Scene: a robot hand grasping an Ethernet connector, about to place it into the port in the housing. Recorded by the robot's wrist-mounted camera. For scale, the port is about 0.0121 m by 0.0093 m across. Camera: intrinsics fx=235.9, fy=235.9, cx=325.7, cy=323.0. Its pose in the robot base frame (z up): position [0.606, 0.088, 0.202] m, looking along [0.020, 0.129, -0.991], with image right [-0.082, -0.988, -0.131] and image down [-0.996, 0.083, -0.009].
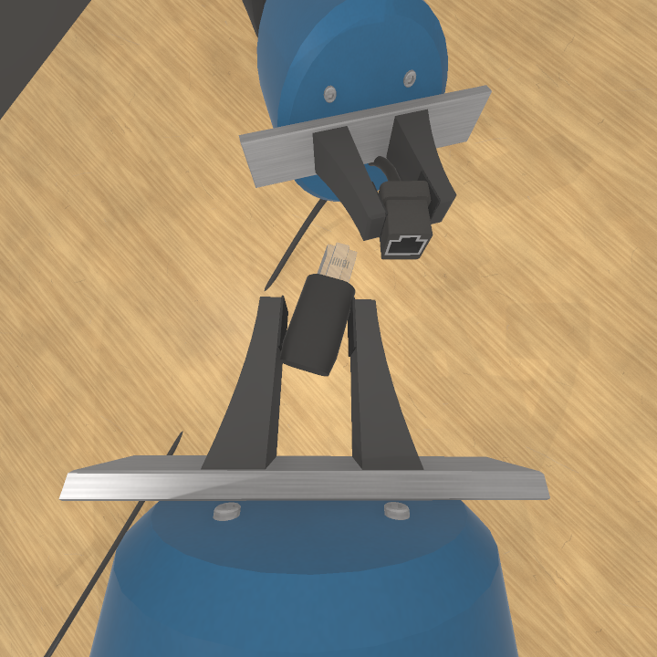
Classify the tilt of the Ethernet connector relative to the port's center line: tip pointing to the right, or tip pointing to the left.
Right
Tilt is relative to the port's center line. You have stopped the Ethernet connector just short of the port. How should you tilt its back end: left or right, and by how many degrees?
Right, 15.3°
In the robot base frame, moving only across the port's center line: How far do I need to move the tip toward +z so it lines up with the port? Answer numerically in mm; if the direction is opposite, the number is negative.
-2.5
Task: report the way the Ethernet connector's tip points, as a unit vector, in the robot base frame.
[0.88, -0.31, -0.37]
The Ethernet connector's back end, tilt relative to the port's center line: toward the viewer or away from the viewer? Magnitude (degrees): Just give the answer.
Toward, 4.1°
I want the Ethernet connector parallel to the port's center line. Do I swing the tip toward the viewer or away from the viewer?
Toward
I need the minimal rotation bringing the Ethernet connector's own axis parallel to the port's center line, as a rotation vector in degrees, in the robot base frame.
[5, -3, 15]
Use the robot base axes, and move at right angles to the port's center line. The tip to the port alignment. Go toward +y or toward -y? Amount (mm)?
-y, 24.4 mm
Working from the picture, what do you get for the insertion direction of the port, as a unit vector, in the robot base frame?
[0.94, -0.04, -0.34]
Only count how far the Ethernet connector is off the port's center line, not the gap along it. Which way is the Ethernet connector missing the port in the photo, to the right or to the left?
It's missing it to the left.
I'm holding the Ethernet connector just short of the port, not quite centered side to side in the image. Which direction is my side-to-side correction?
Rightward.
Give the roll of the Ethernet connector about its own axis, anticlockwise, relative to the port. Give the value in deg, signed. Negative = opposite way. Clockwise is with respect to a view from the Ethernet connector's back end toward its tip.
-3.6
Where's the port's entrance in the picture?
(405, 247)
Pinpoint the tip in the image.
(341, 252)
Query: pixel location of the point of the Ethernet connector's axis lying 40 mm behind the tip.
(310, 349)
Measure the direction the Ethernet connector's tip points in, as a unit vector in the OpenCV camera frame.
[0.28, -0.90, 0.34]
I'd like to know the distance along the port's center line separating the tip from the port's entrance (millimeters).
2.2 mm
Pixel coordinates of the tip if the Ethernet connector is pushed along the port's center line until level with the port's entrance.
(341, 248)
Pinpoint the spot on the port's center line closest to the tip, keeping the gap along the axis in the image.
(405, 252)
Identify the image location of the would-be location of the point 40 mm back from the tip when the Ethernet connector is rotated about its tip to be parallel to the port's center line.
(343, 354)
